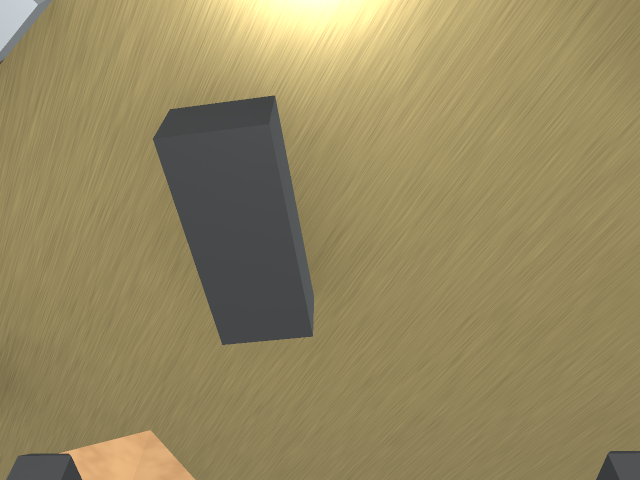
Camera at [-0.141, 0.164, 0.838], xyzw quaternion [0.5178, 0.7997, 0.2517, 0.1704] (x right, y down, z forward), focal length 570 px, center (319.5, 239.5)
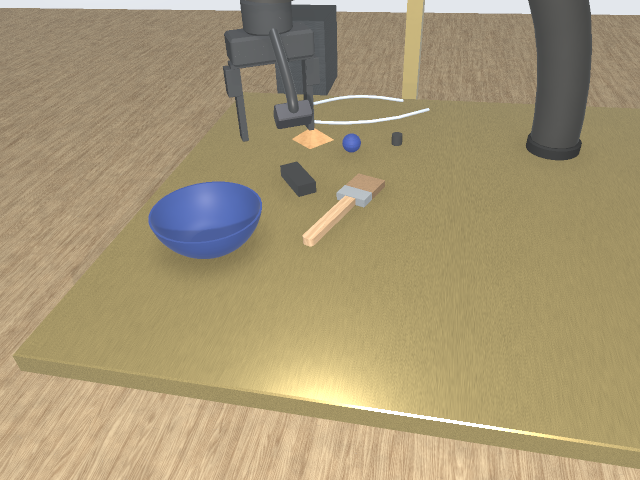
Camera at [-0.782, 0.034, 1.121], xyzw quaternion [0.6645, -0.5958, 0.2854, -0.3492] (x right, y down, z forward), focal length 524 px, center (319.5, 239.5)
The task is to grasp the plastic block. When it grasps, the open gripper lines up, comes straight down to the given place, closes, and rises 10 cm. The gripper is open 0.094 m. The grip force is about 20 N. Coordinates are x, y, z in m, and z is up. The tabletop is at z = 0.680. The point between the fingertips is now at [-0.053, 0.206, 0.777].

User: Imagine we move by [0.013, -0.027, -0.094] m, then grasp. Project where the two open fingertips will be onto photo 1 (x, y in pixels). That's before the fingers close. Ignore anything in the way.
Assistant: [95, 211] and [385, 207]

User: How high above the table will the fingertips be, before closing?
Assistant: 0.002 m

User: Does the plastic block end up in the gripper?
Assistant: Yes.
